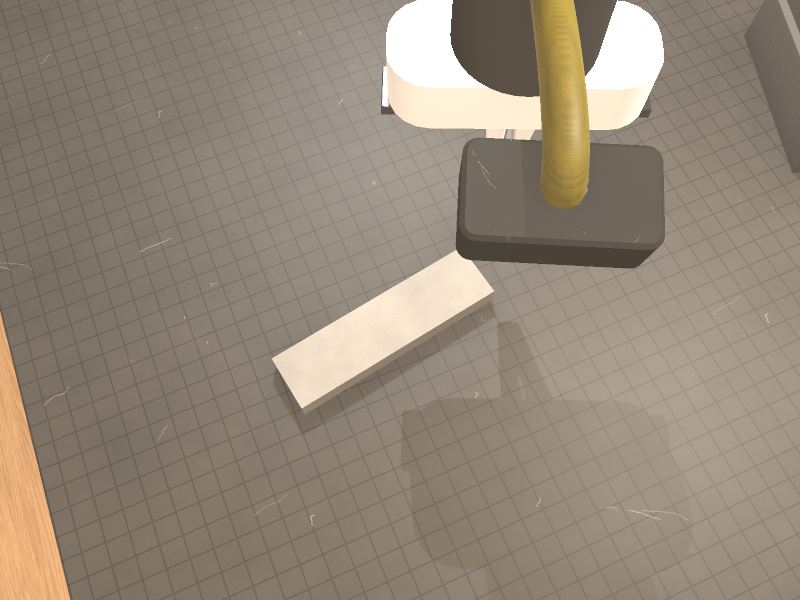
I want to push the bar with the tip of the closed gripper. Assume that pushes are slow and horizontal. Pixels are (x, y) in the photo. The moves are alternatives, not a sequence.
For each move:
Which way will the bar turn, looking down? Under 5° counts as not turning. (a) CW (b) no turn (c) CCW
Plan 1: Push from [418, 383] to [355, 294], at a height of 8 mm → a
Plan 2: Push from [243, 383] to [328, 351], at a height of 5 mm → b
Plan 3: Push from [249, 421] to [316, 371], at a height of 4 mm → b
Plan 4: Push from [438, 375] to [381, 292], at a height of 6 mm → c
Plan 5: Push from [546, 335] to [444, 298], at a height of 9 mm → c
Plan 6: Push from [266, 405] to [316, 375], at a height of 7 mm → b
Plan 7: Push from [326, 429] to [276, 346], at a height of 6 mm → a
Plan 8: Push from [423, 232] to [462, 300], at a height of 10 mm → a
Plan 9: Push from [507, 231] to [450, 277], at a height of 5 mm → b
